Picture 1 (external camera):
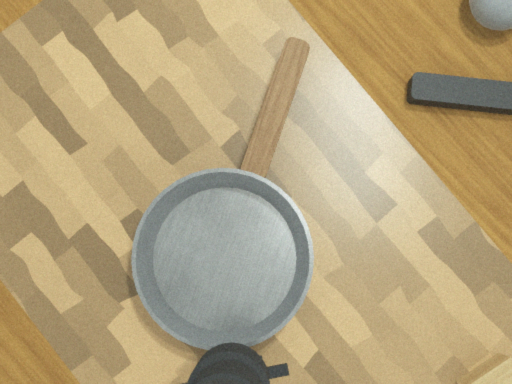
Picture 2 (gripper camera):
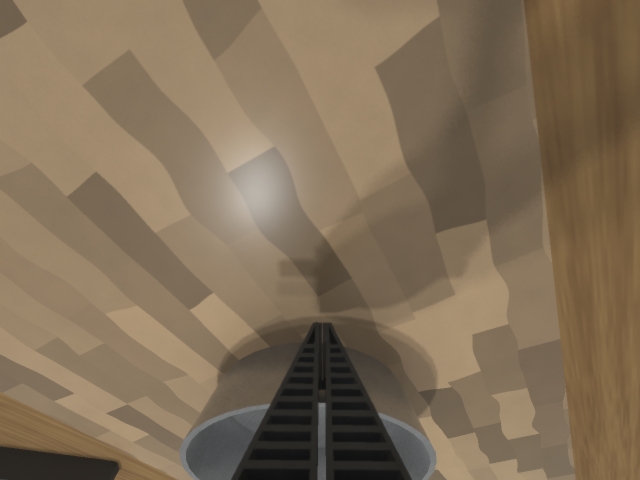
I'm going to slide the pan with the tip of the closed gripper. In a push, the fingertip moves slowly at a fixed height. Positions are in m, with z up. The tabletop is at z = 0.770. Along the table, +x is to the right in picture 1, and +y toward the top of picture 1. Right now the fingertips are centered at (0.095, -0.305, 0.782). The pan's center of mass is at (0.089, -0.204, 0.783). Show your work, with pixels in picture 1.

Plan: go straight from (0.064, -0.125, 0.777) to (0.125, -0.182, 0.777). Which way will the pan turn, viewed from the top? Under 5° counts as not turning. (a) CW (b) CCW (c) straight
Center of mass: (227, 247)
Path: (199, 157) to (269, 222)
Looking along the push, its line passes 0.041 m left of the center of mass.
Pushing on the left turns it clockwise.
Answer: a
